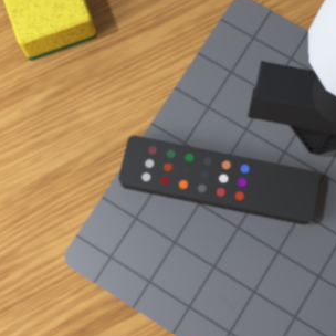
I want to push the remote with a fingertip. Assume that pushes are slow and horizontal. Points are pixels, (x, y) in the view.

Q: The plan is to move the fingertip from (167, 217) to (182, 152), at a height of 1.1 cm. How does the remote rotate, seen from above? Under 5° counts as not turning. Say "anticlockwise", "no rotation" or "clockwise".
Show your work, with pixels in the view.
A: In the view, it goes mostly up.
The center of mass is at (218, 180).
The push's line passes left of the center of mass.
Pushing up, left of the center of mass, turns it clockwise.
Answer: clockwise
